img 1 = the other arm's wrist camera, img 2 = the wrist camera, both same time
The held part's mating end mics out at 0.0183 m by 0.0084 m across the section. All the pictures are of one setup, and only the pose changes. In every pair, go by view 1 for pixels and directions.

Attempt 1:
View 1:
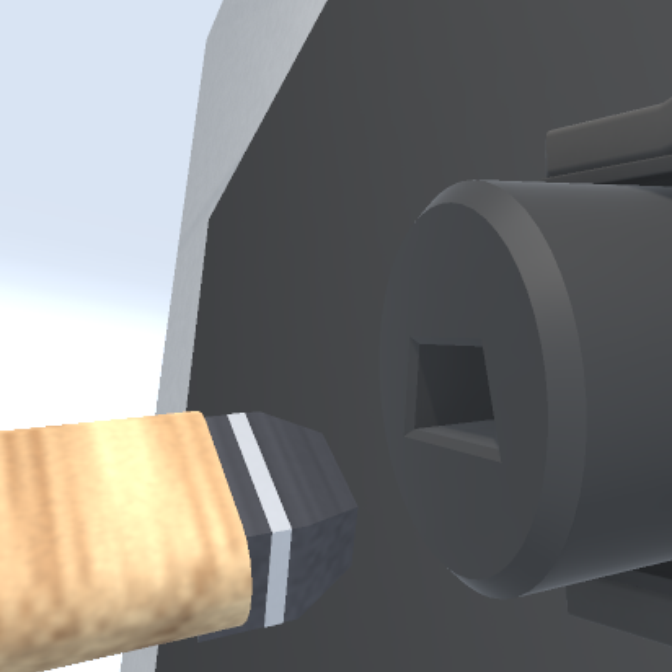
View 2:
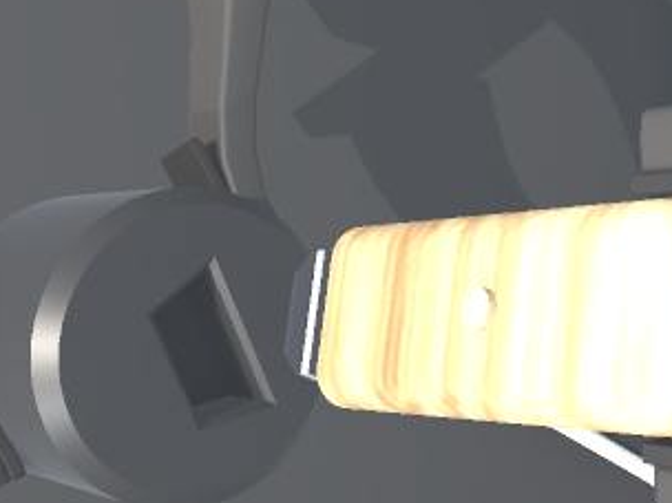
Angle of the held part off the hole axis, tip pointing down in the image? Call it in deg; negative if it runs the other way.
0

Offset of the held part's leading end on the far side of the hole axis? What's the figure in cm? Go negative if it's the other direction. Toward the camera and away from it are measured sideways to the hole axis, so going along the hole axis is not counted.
-0.03

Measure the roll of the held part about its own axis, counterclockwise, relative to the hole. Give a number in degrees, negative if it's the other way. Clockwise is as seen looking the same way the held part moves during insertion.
-35

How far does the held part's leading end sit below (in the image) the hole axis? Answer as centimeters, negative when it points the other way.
+0.78

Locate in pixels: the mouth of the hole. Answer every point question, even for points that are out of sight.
[445, 392]

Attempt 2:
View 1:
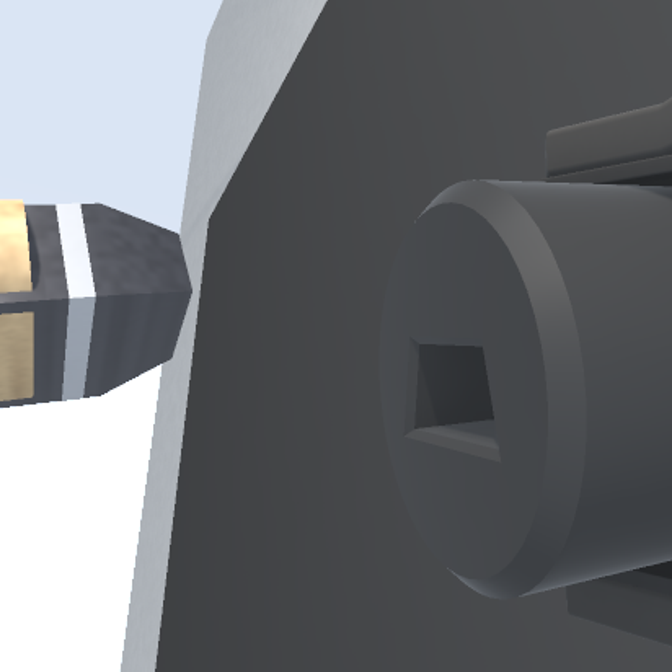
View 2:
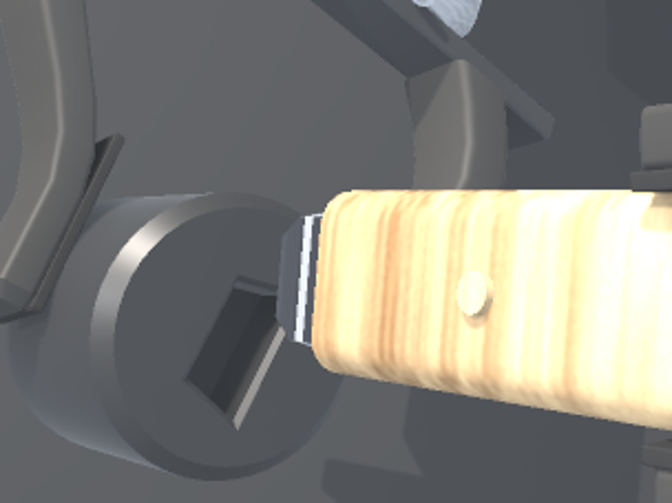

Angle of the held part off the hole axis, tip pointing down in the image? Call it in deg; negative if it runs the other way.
-2

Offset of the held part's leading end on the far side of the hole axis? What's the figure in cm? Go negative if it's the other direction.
-0.60

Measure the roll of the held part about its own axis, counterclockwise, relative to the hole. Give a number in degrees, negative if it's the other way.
+25

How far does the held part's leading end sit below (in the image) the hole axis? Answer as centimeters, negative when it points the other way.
-1.01

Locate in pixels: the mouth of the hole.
[445, 392]

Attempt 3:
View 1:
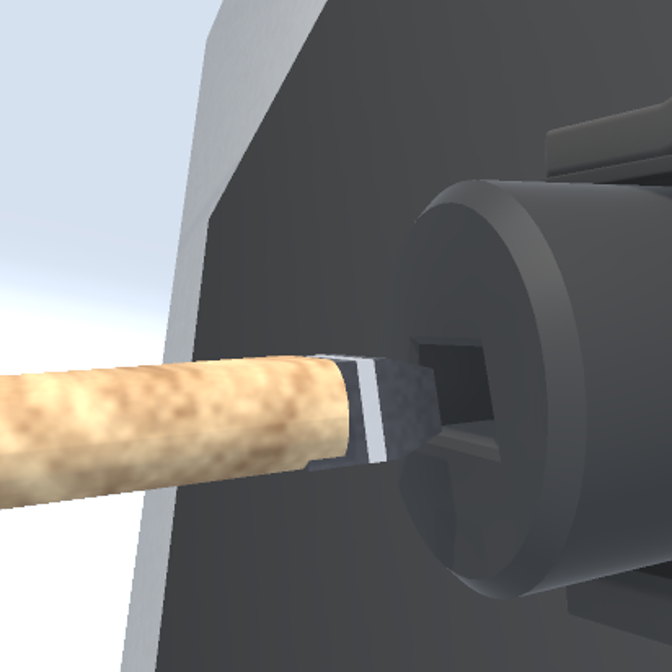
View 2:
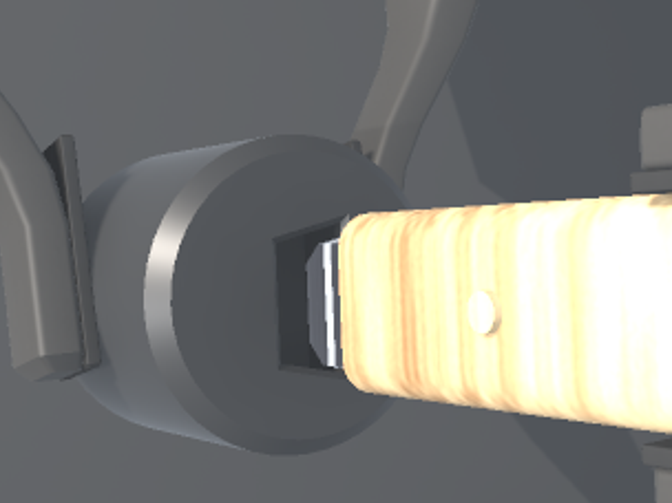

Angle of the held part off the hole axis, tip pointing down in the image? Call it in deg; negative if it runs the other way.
0

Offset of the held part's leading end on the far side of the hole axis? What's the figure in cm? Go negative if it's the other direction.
0.00

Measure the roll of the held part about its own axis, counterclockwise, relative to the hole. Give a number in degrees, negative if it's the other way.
0

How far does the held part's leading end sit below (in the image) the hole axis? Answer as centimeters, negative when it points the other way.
0.00

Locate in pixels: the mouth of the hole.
[445, 392]

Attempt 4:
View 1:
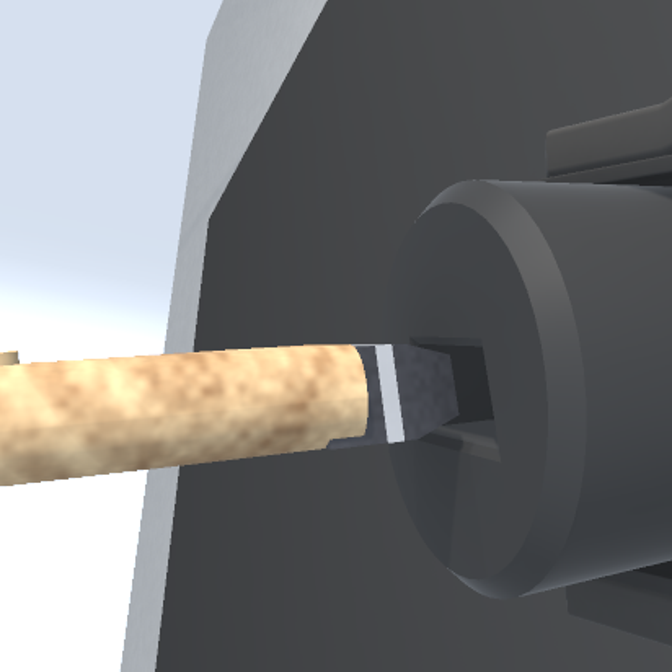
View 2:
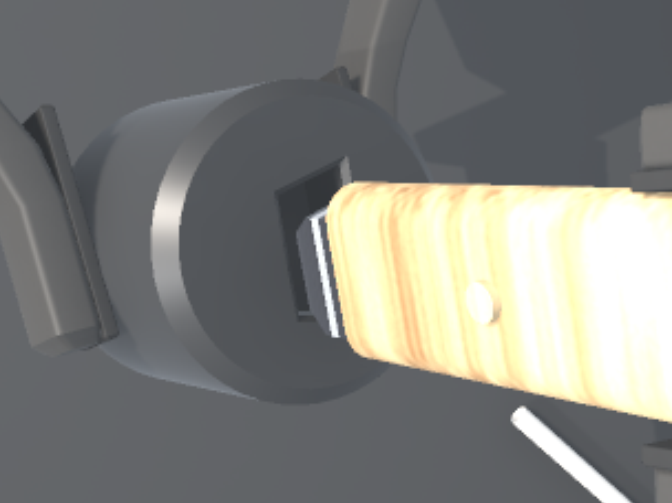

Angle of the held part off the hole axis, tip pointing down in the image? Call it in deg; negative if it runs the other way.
0

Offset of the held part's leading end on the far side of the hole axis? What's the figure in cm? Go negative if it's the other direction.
+0.19

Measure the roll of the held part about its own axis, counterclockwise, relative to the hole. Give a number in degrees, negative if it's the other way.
+1

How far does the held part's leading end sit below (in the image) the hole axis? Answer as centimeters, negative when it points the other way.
-0.11

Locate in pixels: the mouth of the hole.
[445, 392]

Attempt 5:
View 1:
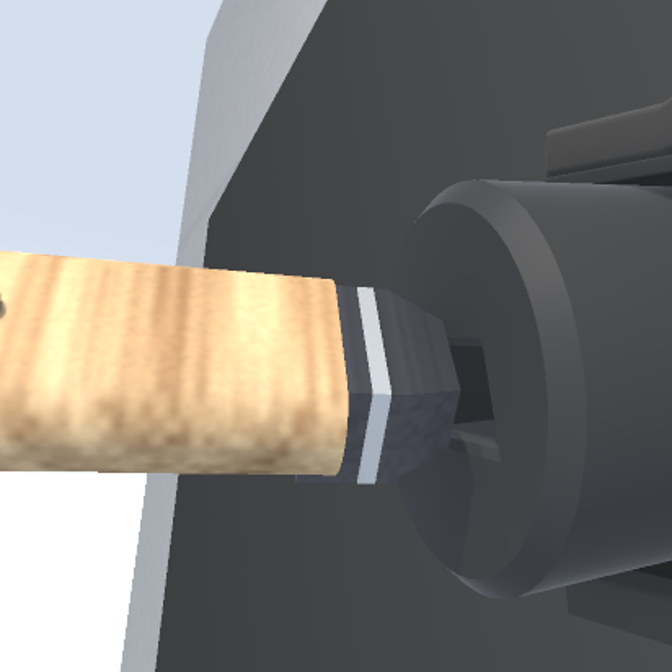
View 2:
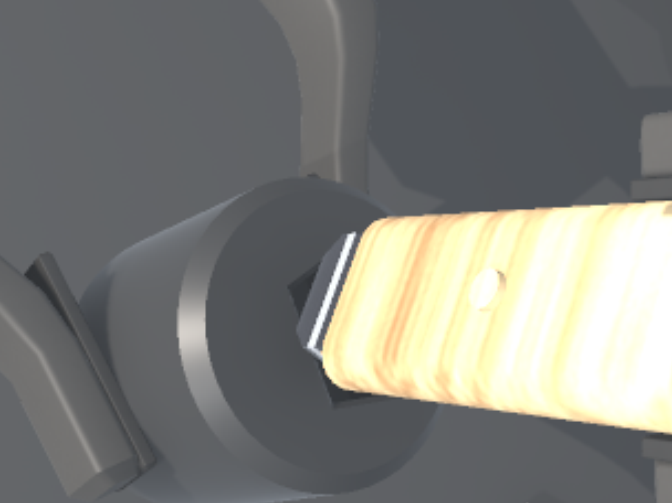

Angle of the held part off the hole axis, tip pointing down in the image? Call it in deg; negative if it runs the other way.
+8

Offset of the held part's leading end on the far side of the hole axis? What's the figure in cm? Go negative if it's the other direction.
-0.48

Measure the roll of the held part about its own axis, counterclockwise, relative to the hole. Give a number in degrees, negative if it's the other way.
-40

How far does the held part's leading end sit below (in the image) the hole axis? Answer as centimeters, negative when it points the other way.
-0.15

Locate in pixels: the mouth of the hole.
[445, 392]

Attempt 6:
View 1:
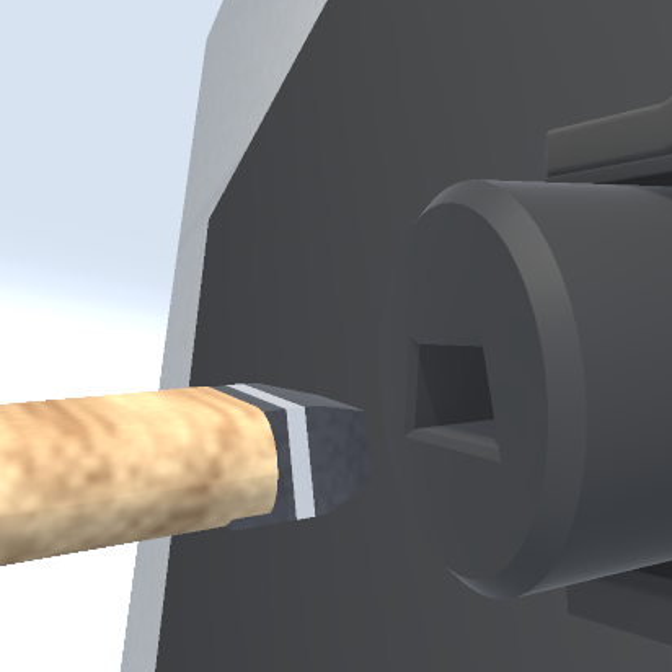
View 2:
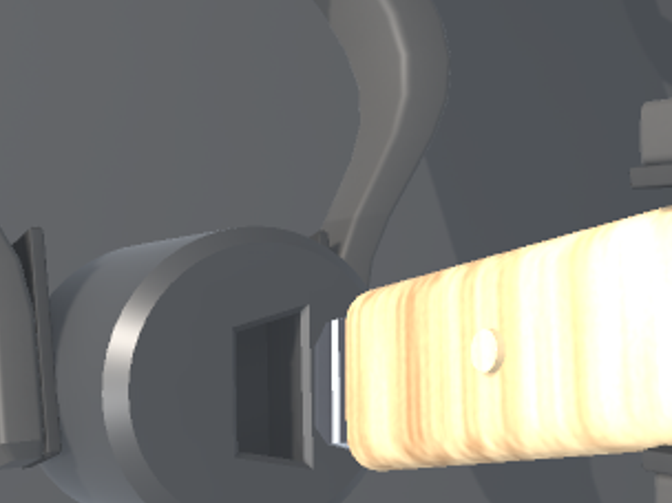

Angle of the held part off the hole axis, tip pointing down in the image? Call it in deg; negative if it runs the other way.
0

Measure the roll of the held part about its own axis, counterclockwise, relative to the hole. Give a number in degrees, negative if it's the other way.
-5

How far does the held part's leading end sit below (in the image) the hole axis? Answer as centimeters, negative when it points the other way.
+0.28

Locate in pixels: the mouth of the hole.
[445, 392]
